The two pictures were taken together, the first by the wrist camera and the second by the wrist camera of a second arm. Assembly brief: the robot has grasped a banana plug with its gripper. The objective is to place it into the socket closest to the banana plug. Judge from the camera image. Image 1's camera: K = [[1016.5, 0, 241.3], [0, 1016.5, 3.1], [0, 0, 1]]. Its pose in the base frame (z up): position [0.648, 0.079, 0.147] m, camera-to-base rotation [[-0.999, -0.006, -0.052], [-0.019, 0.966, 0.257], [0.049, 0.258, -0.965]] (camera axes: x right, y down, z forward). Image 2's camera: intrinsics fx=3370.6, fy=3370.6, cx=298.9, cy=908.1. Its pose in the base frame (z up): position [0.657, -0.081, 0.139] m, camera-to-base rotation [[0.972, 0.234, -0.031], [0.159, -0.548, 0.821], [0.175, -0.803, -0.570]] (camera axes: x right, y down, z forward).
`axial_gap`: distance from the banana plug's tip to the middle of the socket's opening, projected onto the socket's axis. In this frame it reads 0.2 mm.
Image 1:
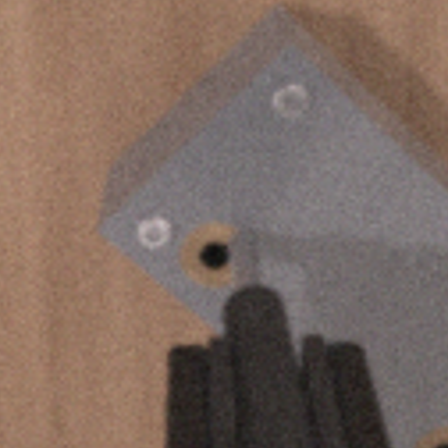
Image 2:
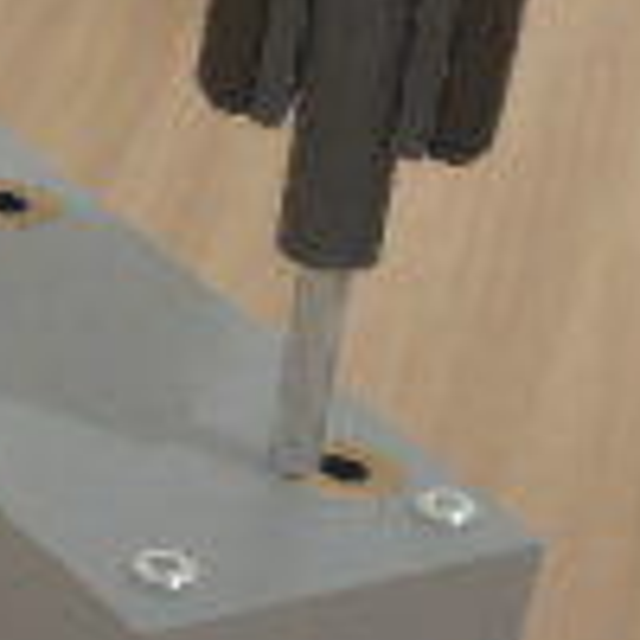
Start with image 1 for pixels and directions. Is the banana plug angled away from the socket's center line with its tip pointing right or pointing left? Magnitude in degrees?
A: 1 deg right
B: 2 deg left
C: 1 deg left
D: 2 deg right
B
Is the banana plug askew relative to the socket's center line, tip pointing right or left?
left
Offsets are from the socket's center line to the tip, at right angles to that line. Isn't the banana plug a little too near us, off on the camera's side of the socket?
Yes
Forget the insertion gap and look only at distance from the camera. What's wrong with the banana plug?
Too close to the camera.
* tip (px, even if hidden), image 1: [241, 241]
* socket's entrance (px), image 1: [215, 255]
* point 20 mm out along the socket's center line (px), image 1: [219, 339]
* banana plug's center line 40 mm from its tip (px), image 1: [275, 434]
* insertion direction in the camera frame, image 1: [-0.05, -0.26, 0.97]
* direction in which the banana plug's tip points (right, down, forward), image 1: [-0.08, -0.26, 0.96]
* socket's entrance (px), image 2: [342, 469]
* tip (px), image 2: [293, 469]
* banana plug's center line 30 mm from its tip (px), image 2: [352, 93]
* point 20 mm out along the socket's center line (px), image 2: [393, 228]
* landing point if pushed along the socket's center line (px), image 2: [292, 472]
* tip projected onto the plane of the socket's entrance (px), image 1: [241, 240]
